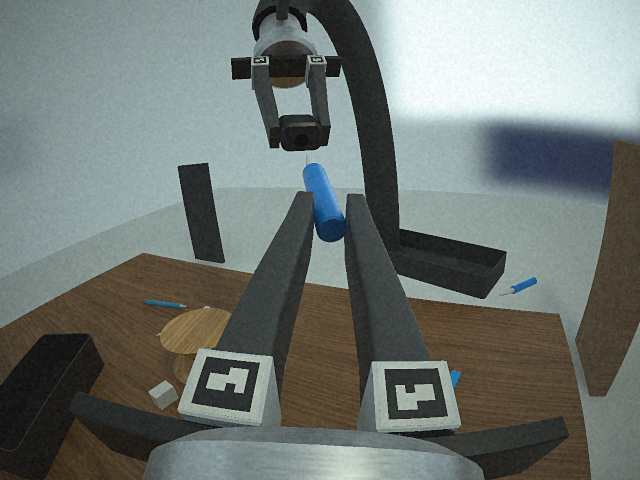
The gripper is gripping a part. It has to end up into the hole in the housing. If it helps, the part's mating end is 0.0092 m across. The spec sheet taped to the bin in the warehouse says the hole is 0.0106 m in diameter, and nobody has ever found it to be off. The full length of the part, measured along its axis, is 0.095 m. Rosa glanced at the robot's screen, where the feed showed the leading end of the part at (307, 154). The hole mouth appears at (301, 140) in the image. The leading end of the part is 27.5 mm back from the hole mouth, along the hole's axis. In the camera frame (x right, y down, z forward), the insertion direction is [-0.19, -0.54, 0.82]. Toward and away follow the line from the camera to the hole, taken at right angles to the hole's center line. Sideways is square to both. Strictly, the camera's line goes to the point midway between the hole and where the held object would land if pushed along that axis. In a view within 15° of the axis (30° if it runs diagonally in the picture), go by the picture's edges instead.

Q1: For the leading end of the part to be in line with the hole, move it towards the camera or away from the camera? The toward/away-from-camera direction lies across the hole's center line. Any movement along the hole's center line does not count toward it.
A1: towards
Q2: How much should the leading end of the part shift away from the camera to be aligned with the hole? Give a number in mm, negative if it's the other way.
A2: -1.9
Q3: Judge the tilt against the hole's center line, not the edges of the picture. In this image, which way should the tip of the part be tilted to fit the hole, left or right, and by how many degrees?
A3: Left, 3 degrees
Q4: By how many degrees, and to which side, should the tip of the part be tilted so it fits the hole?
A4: 3° to the left
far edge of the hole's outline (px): (304, 146)
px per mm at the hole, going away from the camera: 1.3
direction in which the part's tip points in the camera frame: [-0.14, -0.56, 0.81]
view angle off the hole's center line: 18°
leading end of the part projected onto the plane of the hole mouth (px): (301, 143)
